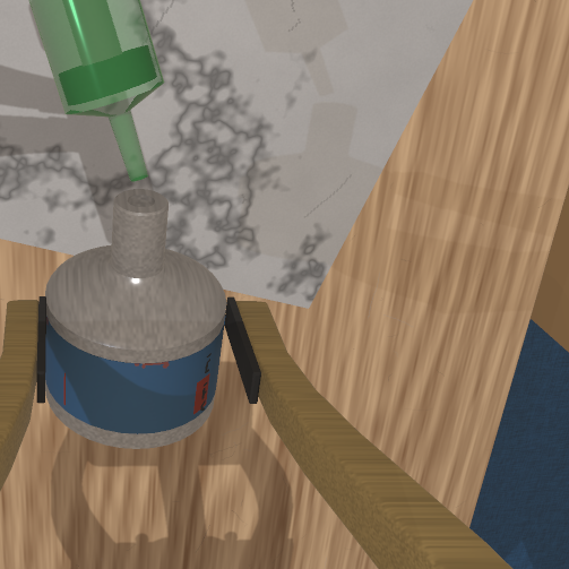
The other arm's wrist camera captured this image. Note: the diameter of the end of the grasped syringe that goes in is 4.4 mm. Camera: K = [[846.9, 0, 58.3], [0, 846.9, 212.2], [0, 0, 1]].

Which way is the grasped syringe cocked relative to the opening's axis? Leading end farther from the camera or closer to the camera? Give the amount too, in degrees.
Closer, 16 degrees
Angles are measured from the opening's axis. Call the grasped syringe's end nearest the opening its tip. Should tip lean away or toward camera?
away
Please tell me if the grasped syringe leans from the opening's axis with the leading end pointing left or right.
Right
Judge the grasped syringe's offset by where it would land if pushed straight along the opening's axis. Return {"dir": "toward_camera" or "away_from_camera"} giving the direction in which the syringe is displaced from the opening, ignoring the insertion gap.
{"dir": "away_from_camera"}
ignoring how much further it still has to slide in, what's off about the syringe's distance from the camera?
it's too far
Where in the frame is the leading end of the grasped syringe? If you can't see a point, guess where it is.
(139, 178)
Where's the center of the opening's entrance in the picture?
(141, 200)
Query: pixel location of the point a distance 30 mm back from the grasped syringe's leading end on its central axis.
(91, 24)
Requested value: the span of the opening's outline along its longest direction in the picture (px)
27 px
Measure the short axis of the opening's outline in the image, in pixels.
13 px
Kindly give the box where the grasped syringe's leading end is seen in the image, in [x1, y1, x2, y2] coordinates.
[130, 175, 148, 181]
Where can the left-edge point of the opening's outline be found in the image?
(127, 199)
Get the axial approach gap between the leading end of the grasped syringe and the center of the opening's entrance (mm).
2.4 mm
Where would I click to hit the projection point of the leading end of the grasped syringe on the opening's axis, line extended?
(141, 189)
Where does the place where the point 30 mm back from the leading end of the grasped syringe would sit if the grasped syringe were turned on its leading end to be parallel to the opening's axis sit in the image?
(148, 23)
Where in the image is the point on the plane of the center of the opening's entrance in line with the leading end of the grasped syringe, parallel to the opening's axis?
(138, 189)
